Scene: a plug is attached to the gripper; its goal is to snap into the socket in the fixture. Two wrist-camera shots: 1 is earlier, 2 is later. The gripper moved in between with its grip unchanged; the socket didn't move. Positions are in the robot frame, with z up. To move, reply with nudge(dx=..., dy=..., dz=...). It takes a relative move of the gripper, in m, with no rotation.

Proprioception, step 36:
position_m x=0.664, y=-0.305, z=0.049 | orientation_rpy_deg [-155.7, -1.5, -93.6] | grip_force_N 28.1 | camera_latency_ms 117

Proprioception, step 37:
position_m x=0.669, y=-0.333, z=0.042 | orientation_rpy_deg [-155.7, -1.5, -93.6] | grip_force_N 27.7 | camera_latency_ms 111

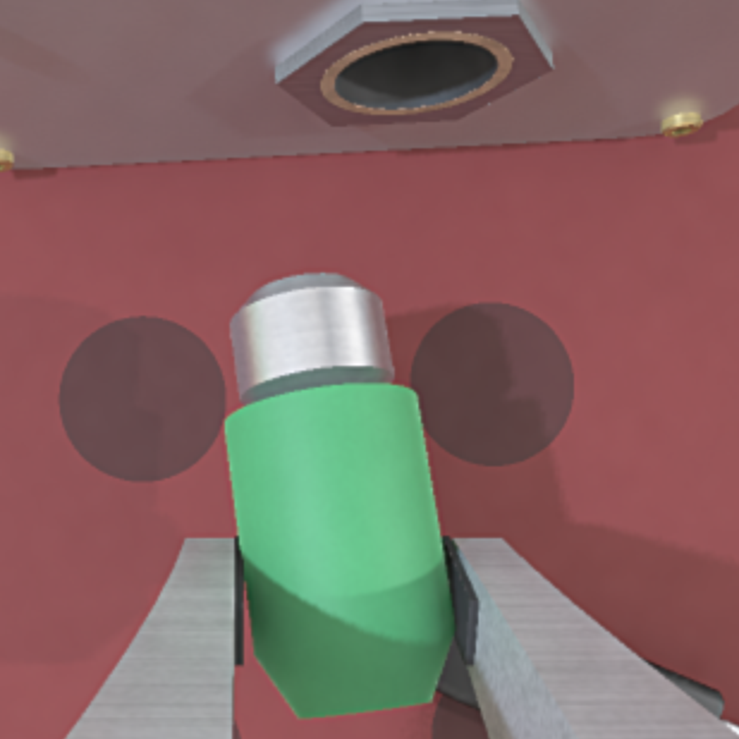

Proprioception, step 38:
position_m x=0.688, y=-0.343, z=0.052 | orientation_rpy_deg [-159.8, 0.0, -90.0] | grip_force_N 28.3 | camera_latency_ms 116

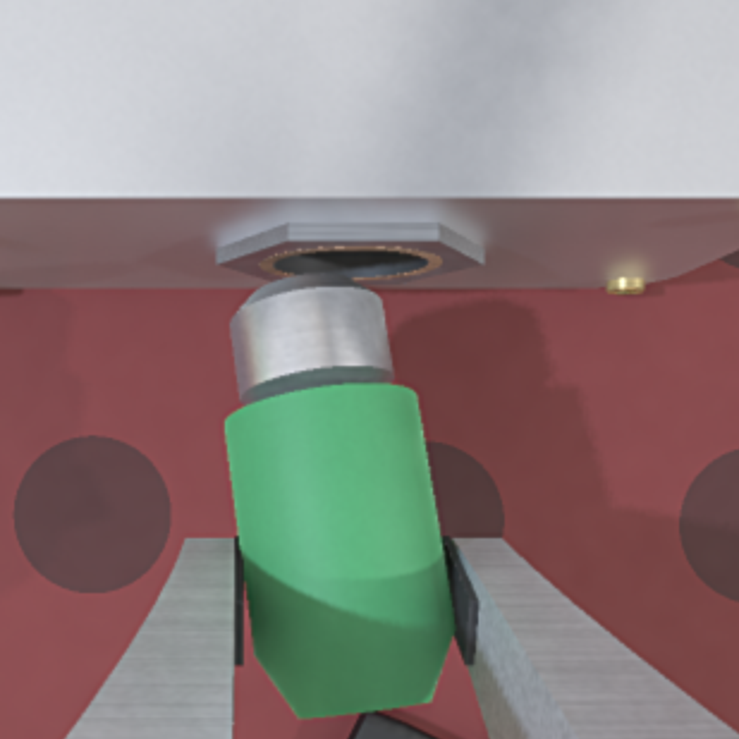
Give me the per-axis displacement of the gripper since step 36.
x=0.024, y=-0.038, z=0.003

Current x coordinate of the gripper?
0.688
